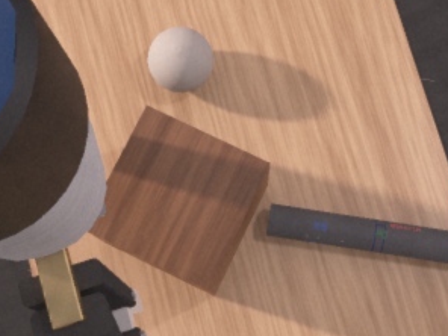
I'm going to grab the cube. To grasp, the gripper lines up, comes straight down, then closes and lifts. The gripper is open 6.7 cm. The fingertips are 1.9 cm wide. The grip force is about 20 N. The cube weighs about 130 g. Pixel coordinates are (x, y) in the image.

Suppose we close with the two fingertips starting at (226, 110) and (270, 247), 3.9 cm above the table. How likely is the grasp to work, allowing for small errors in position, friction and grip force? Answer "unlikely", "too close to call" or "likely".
unlikely
